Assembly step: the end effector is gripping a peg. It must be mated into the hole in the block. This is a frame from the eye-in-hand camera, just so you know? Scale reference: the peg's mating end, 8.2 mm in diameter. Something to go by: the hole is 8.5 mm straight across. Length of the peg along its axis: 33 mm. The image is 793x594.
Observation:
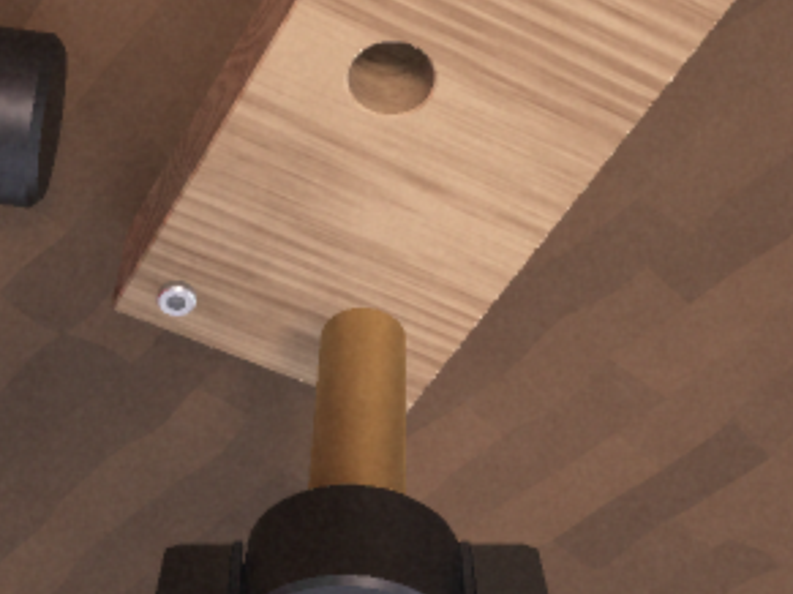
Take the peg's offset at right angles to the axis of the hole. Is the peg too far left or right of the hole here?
left

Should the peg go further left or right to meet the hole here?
right

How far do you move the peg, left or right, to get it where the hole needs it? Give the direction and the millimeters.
3.5 mm right

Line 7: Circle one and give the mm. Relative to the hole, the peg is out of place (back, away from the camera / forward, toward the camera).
Back, away from the camera, 18.8 mm

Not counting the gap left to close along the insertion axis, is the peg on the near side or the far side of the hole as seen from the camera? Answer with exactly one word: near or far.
far

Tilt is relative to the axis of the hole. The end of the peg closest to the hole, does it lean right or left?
It leans right.
